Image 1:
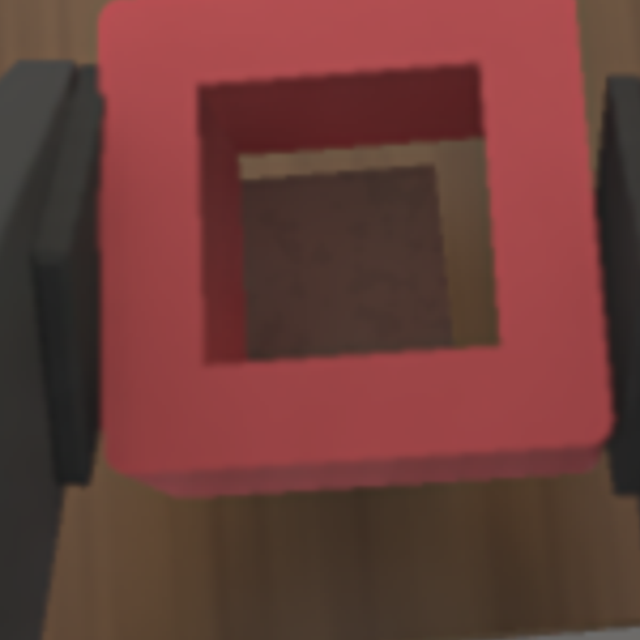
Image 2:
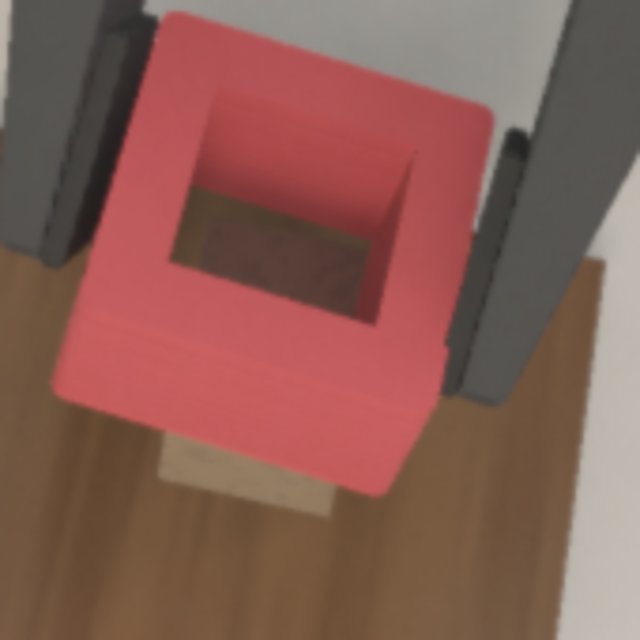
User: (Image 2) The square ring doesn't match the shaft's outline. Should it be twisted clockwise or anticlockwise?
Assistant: anticlockwise
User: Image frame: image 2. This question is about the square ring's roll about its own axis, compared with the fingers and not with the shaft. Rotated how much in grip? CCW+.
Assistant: +4°
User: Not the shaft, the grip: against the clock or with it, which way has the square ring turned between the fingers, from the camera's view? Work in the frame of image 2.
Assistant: against
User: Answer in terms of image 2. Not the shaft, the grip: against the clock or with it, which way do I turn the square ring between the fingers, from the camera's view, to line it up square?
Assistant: with
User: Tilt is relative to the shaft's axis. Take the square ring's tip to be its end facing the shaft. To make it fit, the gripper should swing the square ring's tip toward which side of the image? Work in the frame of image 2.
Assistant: Right
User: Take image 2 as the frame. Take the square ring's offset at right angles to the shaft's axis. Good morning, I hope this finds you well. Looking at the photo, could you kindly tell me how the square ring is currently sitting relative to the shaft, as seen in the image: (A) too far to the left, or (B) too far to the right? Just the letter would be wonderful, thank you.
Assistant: A
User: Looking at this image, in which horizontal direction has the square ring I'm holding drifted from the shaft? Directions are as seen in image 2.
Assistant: To the left.
